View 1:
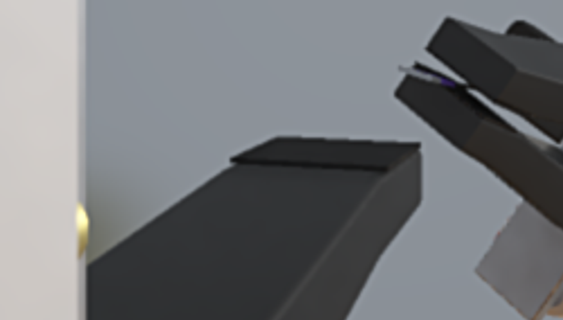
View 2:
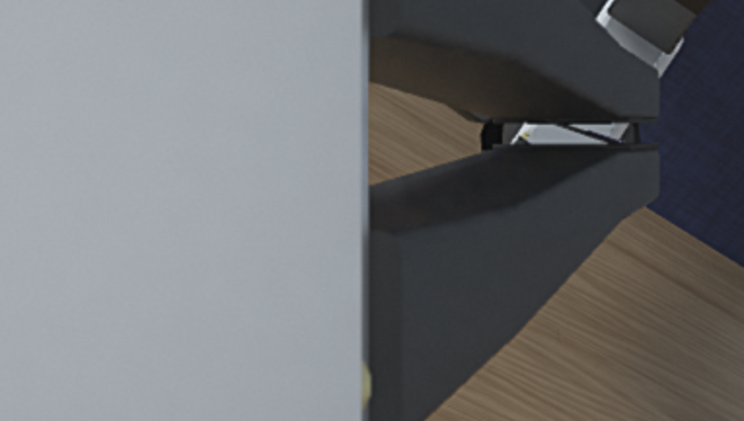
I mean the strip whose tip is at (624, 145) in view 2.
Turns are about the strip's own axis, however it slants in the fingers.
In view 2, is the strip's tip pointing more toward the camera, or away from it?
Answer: away

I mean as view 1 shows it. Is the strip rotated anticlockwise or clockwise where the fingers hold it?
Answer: anticlockwise

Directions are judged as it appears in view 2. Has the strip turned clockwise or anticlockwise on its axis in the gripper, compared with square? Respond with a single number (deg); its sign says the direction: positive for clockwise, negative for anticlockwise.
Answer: 18
